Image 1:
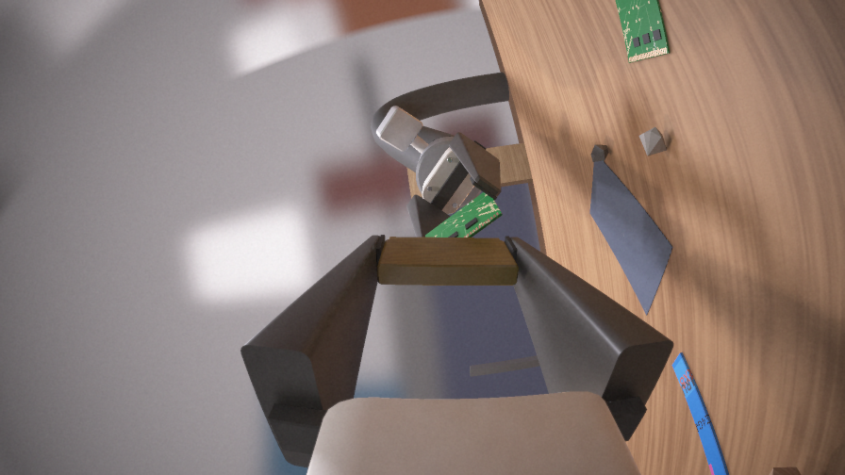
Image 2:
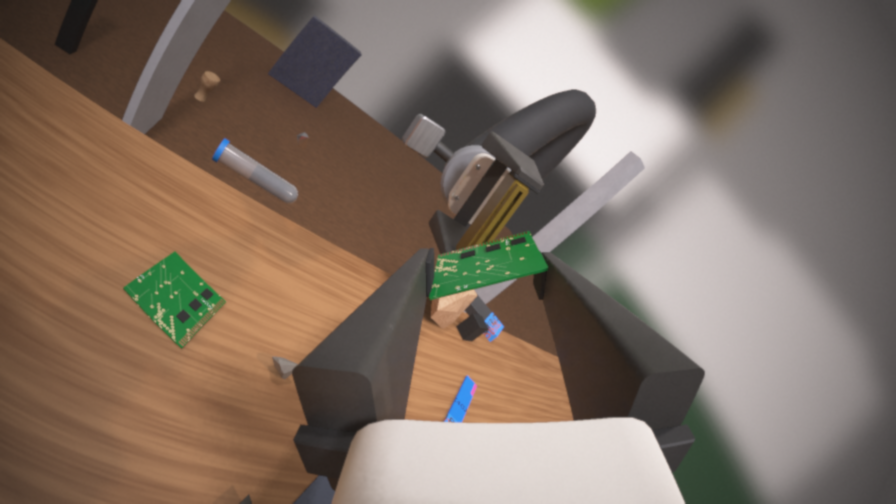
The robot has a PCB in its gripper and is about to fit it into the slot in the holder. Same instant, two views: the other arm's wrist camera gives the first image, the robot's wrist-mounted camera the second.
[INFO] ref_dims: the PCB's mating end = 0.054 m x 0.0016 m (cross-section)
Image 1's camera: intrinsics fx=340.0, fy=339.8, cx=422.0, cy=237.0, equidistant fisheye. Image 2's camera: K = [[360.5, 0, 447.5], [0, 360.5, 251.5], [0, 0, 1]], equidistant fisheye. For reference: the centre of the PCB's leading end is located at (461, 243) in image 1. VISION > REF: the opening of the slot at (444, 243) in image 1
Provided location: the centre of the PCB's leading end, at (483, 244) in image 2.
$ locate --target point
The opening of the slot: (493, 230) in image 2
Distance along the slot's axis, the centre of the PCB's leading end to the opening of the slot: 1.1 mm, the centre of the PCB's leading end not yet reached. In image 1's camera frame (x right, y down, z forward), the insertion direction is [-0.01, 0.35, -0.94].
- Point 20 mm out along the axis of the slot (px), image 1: (443, 231)
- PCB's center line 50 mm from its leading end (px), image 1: (456, 214)
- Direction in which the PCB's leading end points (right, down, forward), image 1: [-0.04, 0.37, -0.93]
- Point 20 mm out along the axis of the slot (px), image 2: (497, 241)
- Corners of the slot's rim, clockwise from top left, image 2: (519, 190), (523, 192), (467, 268), (464, 266)
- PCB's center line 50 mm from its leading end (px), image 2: (488, 281)
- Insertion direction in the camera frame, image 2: [0.02, -0.34, 0.94]
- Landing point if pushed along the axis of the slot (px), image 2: (483, 243)
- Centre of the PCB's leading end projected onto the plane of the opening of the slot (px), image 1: (461, 243)
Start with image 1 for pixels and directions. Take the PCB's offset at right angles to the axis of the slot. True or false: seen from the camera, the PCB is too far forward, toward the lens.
False
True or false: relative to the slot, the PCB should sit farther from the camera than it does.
False
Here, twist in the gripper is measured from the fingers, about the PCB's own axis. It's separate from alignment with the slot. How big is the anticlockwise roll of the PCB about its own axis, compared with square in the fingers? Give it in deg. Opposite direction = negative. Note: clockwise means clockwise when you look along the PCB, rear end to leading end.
17
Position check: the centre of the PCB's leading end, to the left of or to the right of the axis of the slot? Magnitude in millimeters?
Right, 9.2 mm
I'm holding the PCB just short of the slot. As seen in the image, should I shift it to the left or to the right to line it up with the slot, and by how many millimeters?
To the left, 9.2 mm
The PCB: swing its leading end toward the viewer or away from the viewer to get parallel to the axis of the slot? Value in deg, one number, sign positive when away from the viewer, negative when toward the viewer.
-1
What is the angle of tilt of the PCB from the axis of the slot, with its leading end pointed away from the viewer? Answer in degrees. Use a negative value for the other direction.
1
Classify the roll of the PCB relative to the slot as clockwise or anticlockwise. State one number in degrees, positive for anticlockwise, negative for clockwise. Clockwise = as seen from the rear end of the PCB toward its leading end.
-40
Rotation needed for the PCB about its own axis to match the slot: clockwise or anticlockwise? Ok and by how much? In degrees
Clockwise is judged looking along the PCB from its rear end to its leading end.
Anticlockwise, 40°
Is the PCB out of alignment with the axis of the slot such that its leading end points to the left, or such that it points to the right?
Left
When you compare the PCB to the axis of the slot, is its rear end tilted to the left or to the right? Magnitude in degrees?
Right, 2°
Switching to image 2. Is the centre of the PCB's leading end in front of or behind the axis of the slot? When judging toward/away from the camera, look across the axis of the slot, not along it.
Behind
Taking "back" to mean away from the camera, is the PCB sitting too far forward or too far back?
too far back
